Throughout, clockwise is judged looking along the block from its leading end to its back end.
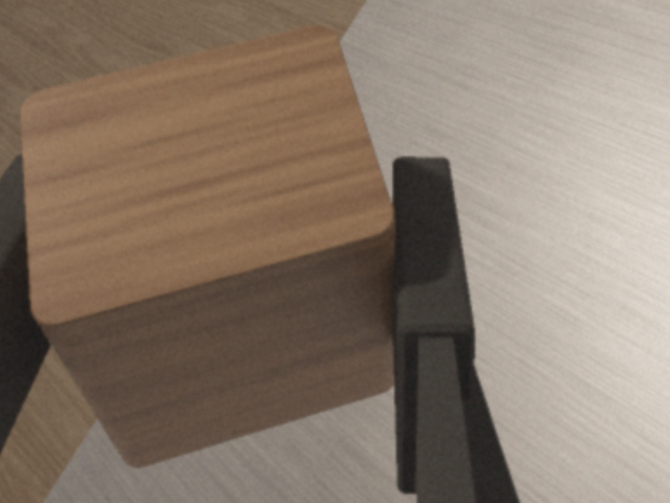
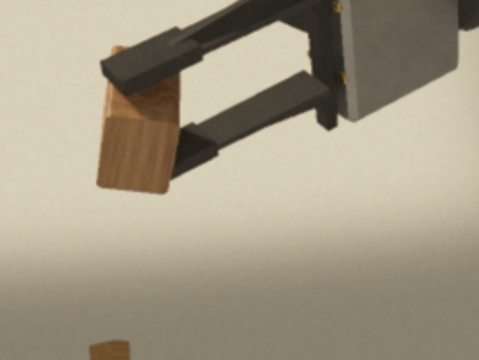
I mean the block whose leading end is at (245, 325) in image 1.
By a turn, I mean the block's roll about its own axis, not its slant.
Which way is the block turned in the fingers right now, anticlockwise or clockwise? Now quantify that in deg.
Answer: clockwise, 16°
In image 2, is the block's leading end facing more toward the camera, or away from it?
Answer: toward
